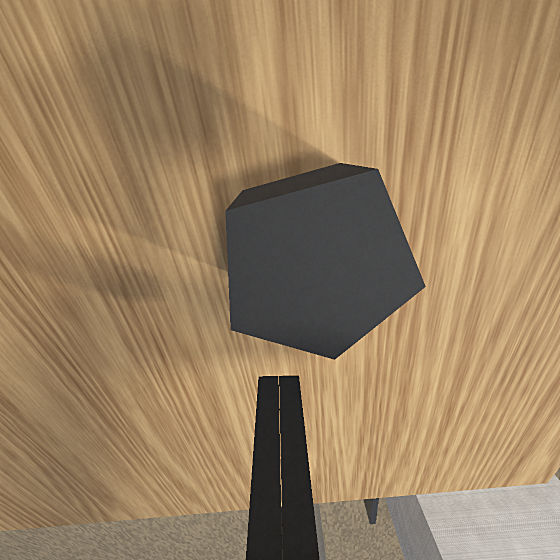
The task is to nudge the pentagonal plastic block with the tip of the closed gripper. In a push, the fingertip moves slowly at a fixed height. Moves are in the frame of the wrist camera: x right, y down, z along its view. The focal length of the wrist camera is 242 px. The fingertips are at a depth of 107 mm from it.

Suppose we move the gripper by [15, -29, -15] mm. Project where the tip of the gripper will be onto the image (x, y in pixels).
[319, 323]

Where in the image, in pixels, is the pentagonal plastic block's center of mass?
[310, 257]

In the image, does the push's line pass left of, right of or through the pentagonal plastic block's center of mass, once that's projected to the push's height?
Right of it

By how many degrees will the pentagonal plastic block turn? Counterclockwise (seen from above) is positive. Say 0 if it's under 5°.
17

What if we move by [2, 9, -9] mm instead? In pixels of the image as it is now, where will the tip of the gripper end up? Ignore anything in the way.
[283, 415]

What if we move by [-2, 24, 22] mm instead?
[275, 411]

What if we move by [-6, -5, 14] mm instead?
[266, 360]

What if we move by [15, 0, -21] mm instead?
[320, 408]
